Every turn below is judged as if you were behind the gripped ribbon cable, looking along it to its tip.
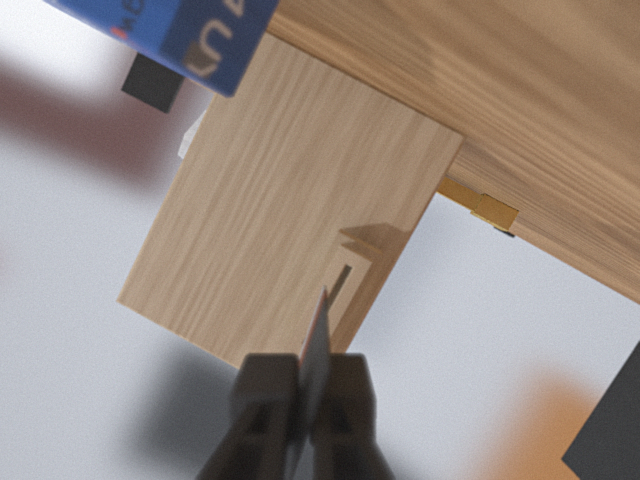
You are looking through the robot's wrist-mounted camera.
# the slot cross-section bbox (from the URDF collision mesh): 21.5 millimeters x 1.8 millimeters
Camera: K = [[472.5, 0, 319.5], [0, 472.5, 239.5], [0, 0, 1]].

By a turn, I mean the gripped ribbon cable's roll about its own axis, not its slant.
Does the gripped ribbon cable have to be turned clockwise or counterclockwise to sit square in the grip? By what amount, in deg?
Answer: counterclockwise, 18 degrees
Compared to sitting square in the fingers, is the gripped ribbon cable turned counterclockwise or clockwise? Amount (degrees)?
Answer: clockwise, 18 degrees
